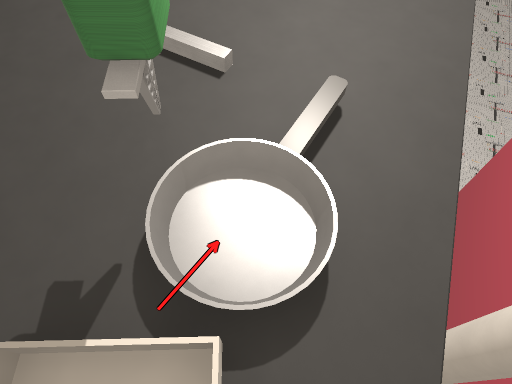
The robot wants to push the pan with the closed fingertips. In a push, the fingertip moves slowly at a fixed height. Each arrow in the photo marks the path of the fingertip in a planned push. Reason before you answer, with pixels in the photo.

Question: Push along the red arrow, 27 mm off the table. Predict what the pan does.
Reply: Center of mass: (248, 216)
Path: (158, 308) to (217, 242)
The line of the push goes through the center of mass.
That leaves almost no lever to turn it.
Answer: It slides along with almost no turn.
